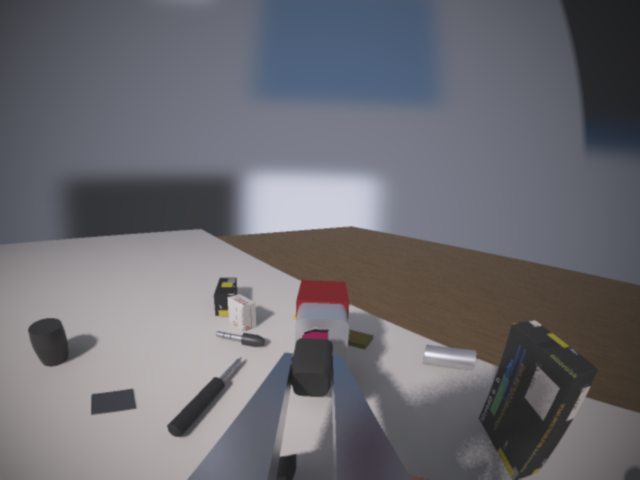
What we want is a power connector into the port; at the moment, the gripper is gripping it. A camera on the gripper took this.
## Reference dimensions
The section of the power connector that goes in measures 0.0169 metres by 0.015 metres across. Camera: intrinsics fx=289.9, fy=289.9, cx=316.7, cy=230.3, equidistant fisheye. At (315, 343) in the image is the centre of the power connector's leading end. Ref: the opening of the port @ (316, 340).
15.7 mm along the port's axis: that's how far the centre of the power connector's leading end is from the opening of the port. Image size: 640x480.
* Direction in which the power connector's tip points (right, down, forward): [0.06, -0.26, 0.96]
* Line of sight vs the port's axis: 31°
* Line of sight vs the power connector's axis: 38°
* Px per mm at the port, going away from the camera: 1.3
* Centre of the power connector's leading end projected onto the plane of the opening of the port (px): (316, 330)
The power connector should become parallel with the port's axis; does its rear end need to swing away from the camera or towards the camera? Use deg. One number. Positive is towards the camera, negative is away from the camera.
+6
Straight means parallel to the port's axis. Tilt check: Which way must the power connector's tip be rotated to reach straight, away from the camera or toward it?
The tip must be rotated 6° away from the camera.
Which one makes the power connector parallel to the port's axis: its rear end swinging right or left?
Right
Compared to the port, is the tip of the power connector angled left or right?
Right.
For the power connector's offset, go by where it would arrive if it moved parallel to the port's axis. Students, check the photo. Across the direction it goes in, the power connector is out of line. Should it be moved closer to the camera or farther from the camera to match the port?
Farther
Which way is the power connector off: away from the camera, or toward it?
toward
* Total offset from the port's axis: 7.5 mm
